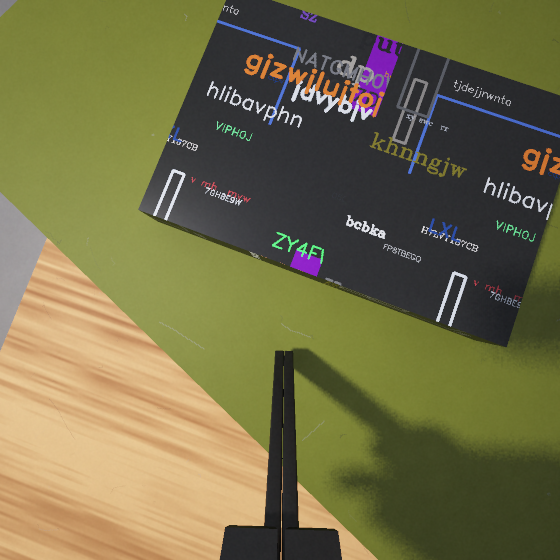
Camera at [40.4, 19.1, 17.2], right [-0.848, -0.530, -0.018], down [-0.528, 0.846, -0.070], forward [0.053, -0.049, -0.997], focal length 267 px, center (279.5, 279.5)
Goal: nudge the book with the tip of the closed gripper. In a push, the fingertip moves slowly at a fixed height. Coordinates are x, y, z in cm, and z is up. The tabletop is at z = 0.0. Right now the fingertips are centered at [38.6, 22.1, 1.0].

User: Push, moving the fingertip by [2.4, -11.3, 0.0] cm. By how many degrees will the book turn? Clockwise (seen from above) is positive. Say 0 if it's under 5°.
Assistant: 0

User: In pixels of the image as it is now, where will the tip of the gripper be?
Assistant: [347, 179]

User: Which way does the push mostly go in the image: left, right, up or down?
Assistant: up

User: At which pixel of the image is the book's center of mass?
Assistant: [355, 167]
